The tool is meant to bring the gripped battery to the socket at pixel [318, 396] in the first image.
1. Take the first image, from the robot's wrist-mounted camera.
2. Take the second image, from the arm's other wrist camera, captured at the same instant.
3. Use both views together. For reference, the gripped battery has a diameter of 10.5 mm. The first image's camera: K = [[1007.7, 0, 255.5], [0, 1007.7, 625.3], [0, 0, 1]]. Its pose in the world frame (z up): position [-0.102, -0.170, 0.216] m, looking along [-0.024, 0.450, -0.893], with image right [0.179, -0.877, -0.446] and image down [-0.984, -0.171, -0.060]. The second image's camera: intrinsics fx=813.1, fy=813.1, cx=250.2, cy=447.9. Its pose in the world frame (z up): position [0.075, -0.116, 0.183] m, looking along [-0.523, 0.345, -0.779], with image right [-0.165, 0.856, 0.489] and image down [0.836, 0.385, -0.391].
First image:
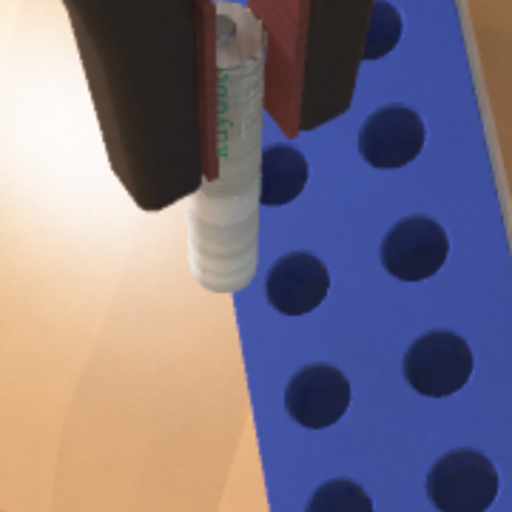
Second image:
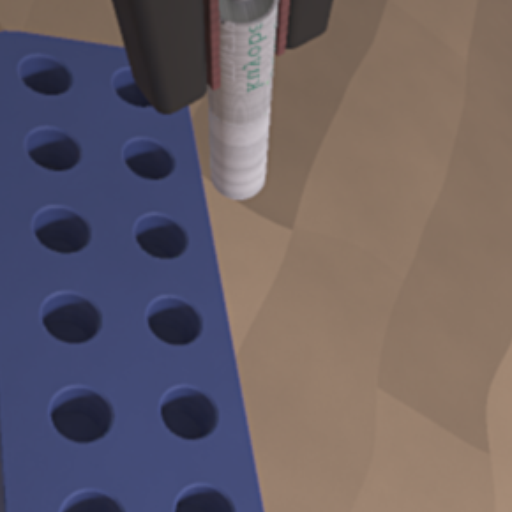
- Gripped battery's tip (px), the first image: x=223, y=265
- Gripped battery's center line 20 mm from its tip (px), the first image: x=222, y=178
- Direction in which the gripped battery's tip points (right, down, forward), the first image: [-0.02, 0.26, 0.97]
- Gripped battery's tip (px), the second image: x=237, y=176
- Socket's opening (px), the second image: x=161, y=235
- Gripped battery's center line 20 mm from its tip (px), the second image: x=239, y=108
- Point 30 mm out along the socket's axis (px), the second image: x=195, y=143
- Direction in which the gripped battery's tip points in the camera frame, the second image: [-0.02, 0.26, 0.97]
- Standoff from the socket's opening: 34.7 mm
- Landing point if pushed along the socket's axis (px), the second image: x=190, y=278
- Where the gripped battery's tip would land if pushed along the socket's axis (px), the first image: x=279, y=345
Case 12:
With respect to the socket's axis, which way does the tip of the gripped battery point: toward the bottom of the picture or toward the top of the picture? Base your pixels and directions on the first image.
Down
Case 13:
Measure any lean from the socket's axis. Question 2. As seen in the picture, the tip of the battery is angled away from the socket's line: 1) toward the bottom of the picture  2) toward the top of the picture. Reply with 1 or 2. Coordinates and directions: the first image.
1
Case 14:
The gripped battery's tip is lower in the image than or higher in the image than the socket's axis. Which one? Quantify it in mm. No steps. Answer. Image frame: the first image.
10.5 mm higher
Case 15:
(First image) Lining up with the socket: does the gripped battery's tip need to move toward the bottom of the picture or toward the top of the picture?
Down
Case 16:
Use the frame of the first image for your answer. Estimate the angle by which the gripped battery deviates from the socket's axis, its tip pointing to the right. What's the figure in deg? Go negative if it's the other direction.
-17
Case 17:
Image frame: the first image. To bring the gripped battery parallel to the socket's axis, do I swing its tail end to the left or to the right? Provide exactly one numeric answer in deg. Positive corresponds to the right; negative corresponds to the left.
-17
